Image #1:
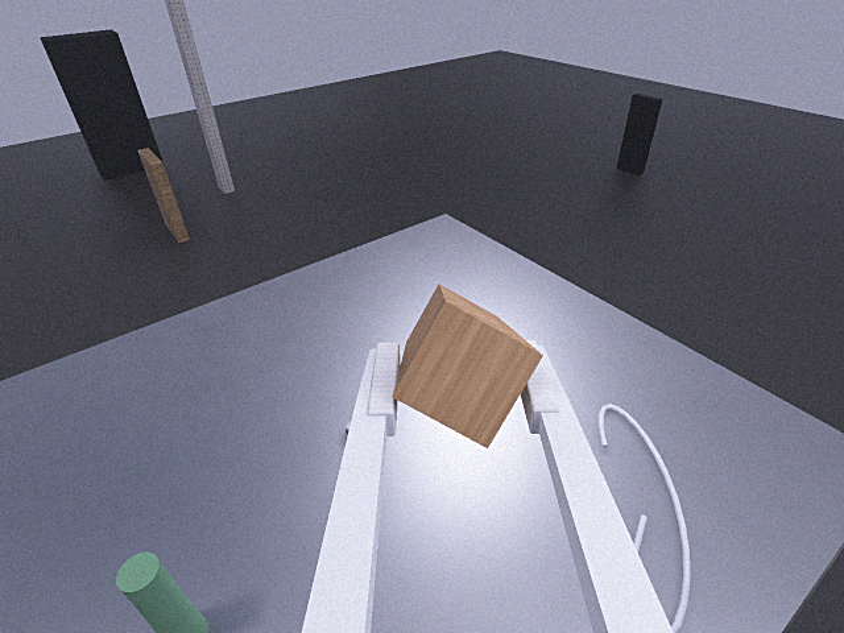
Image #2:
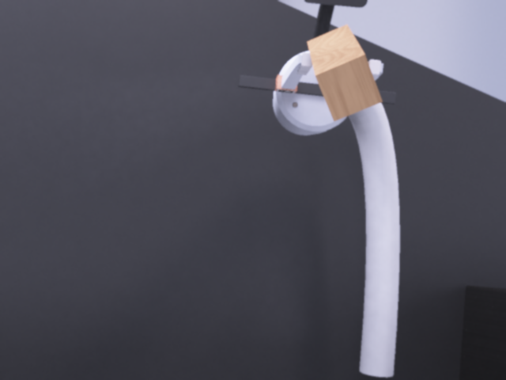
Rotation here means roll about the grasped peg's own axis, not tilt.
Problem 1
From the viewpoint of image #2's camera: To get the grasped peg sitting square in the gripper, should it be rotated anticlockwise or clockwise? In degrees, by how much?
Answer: 30 degrees clockwise
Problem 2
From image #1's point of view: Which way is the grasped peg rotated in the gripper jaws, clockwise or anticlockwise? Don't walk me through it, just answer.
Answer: Clockwise
